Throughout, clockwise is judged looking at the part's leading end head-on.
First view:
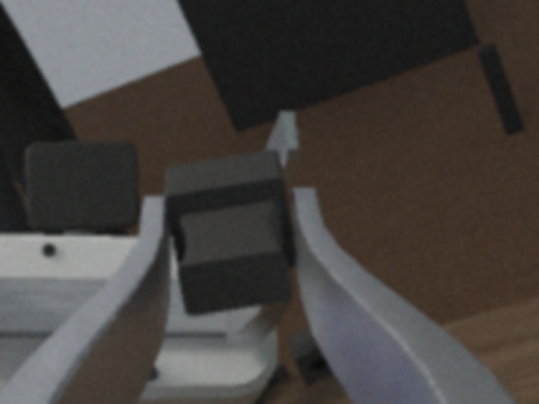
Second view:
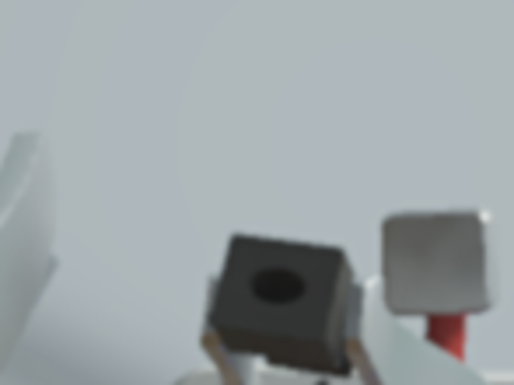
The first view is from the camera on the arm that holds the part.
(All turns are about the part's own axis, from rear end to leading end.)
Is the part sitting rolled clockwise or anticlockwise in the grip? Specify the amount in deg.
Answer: 6 degrees clockwise
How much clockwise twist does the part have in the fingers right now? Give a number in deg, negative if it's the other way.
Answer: 6
